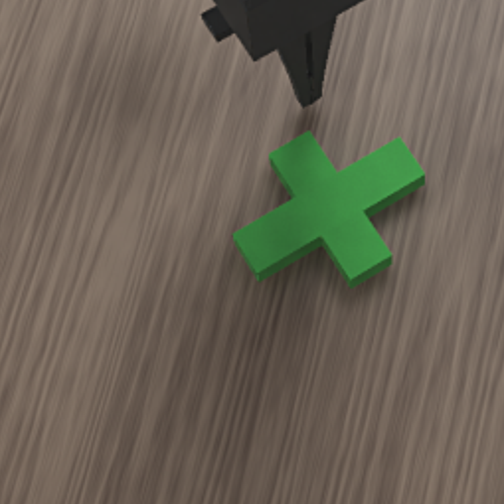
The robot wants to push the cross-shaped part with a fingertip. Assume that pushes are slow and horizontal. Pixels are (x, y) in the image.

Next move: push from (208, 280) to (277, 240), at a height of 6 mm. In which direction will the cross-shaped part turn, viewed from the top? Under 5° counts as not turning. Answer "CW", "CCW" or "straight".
straight
